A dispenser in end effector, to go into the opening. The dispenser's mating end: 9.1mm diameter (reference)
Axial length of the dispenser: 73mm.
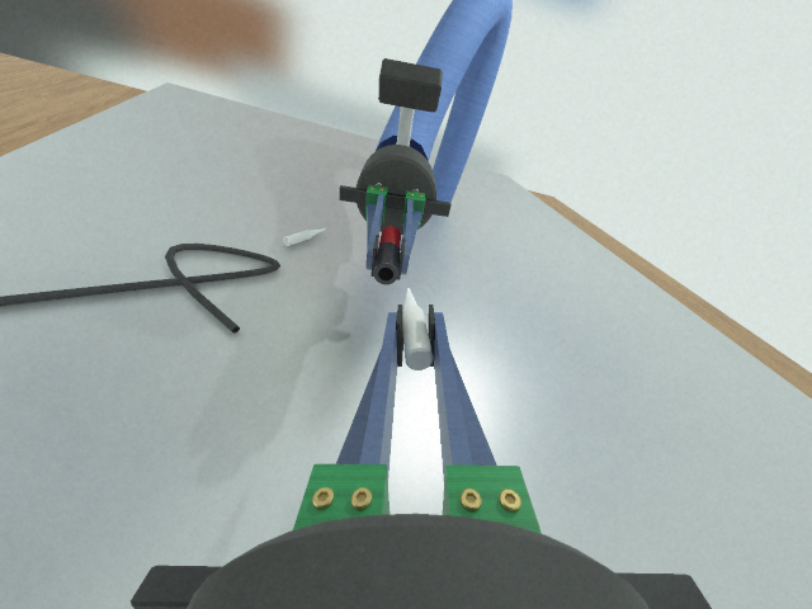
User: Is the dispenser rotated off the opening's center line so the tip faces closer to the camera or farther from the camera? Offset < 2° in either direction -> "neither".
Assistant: Farther
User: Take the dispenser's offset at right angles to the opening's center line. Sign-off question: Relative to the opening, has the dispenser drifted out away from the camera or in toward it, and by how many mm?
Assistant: Out away from the camera, 5.3 mm
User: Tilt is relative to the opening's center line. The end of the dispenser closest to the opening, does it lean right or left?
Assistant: It leans left.
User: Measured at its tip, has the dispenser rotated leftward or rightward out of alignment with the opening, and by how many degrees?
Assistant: Leftward, 3°
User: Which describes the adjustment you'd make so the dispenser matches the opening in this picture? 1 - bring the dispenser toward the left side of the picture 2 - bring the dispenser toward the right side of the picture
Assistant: 1
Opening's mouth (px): (385, 274)
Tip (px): (408, 289)
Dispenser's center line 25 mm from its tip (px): (411, 307)
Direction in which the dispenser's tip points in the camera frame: [-0.07, -0.45, 0.89]
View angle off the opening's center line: 29°
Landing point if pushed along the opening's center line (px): (408, 283)
